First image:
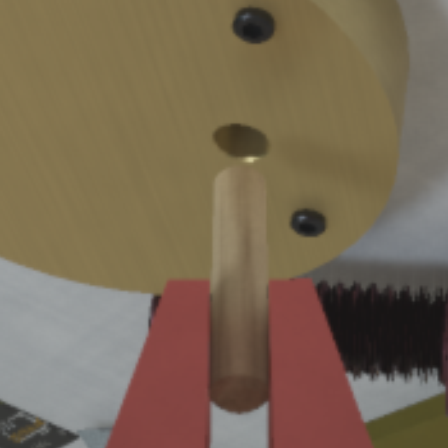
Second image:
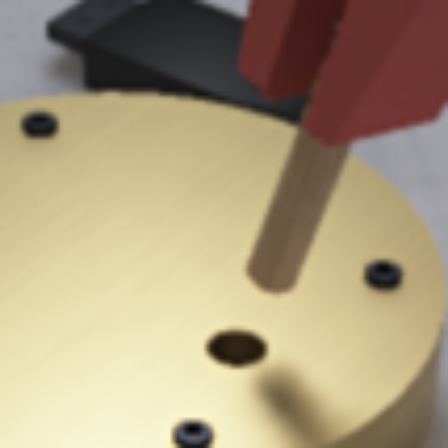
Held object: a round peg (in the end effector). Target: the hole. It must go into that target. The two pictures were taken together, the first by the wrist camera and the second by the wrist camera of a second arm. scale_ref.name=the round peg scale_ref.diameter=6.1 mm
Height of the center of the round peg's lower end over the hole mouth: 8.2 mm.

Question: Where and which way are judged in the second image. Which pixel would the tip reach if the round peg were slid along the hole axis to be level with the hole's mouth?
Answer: (265, 341)
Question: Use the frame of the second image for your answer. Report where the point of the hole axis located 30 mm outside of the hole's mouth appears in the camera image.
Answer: (242, 118)
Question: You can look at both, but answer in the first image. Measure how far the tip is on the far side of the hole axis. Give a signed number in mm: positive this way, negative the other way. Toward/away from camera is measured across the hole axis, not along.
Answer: -3.6
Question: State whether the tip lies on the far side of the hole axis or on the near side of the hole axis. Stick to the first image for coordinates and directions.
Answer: near side
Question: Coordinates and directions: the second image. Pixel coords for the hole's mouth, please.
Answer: (236, 348)
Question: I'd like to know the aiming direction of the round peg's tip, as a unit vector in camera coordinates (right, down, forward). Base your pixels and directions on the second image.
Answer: [-0.32, 0.66, 0.67]
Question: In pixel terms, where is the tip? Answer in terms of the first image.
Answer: (239, 180)
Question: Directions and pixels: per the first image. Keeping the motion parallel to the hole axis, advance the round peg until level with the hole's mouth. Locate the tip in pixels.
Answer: (251, 126)
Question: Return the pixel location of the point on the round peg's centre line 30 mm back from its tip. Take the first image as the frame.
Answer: (239, 372)
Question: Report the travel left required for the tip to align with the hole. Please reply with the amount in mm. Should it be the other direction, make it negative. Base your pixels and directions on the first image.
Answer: 0.8
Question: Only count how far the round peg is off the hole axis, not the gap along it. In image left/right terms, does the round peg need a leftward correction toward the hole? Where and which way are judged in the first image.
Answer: Yes
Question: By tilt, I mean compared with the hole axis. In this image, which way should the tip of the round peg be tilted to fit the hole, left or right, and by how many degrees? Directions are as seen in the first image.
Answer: Right, 8 degrees
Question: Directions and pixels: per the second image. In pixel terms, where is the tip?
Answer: (268, 282)
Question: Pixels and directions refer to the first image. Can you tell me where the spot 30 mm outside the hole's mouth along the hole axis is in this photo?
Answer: (193, 351)
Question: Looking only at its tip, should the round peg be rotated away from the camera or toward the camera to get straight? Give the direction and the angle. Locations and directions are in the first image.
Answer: Toward the camera, 15°
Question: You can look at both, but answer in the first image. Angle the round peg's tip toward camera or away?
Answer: toward
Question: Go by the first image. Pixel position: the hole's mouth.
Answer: (241, 142)
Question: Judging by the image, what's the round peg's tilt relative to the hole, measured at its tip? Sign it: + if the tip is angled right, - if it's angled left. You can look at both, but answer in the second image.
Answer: -17°
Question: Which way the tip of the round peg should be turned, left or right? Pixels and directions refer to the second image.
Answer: It should be turned to the right.
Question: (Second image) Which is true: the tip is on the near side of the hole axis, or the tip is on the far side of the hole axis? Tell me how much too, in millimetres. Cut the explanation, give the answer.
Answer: far side, 1.5 mm
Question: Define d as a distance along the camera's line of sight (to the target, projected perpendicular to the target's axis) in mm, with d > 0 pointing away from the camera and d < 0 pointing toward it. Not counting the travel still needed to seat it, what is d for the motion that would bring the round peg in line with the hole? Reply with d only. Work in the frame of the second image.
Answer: -1.5
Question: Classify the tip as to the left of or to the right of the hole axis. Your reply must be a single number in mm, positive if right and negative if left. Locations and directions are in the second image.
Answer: 3.4
